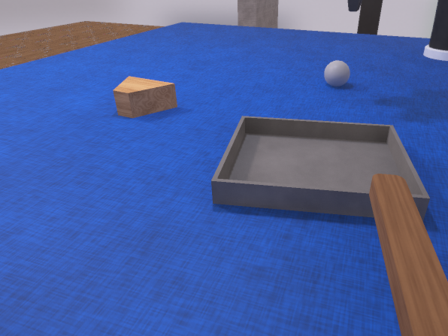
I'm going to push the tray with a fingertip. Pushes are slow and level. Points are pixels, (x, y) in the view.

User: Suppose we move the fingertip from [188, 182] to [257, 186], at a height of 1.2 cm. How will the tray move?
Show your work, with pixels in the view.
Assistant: In the view, it goes mostly right.
The center of mass is at [314, 163]. Projected to the push's height, it's at [315, 157].
The push's line passes below the center of mass.
Pushing right, below the center of mass, turns it counterclockwise.
Answer: It slides, and turns counterclockwise by about 10° (seen from above).
